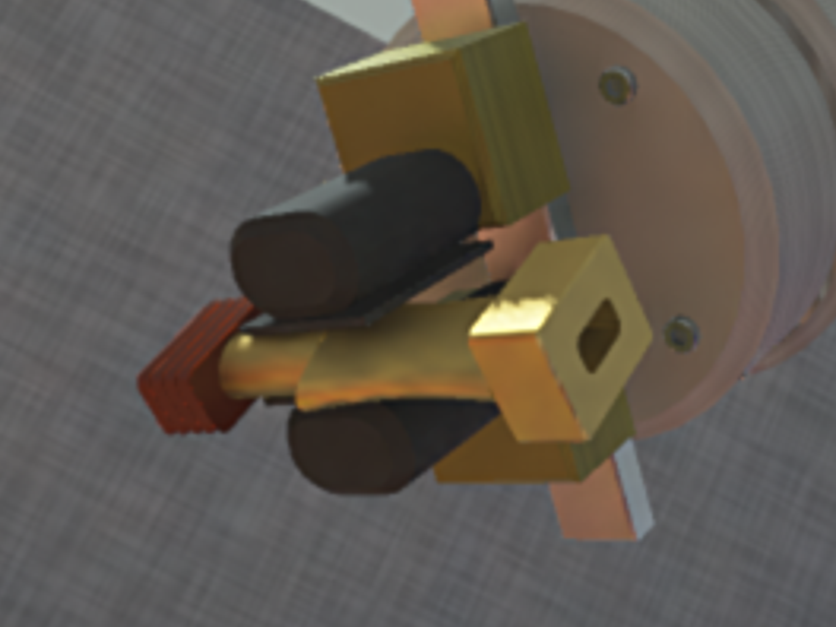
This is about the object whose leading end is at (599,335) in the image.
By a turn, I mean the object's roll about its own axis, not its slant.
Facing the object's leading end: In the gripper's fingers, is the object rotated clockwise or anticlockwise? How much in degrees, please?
Anticlockwise, 15 degrees
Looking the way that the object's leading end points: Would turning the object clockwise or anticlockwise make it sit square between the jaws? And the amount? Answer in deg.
Anticlockwise, 15 degrees
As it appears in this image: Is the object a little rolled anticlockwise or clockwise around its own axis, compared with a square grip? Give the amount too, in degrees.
Anticlockwise, 15 degrees
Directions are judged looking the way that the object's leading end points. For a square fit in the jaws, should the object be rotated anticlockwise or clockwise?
Anticlockwise
